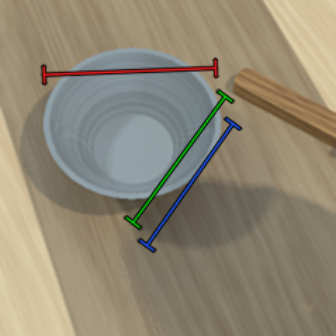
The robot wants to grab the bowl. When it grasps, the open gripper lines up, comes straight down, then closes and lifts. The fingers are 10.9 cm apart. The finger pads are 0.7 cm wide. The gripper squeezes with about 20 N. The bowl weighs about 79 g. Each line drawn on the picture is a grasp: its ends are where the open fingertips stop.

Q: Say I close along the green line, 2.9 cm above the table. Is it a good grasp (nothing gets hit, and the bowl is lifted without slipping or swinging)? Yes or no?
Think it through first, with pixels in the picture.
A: Open fingertips: (133, 222) and (225, 96)
Way in: clear.
The fingers overlap it by 1.2 cm from their tips.
They meet a corner or a slope.
That's too steep for friction to hold.
Answer: No
